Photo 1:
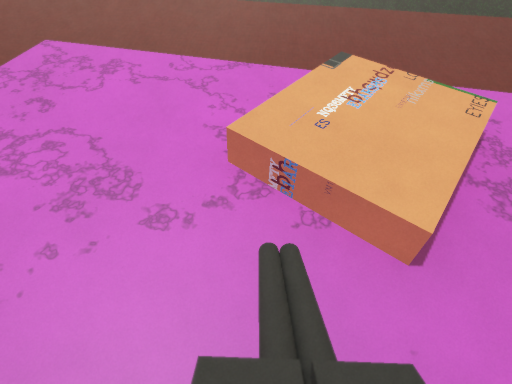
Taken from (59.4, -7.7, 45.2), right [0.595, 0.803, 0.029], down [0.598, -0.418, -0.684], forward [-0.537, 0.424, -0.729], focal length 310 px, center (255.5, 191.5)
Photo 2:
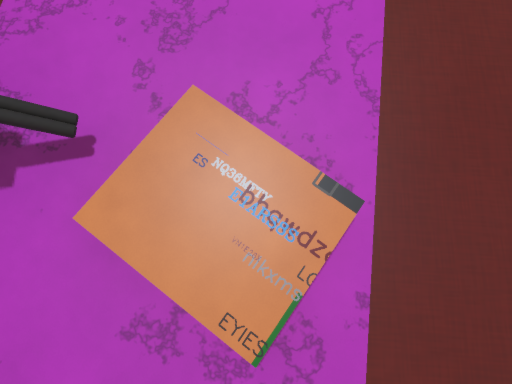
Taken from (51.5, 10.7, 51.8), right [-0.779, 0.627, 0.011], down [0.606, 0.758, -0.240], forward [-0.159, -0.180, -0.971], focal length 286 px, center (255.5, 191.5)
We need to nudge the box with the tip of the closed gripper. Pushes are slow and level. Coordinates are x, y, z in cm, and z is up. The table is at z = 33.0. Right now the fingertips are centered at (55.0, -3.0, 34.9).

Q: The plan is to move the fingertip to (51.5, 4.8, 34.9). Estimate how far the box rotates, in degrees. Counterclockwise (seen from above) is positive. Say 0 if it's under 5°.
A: 0

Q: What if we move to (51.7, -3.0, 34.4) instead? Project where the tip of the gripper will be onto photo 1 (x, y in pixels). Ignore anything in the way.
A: (231, 209)

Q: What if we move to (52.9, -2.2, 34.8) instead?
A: (261, 213)
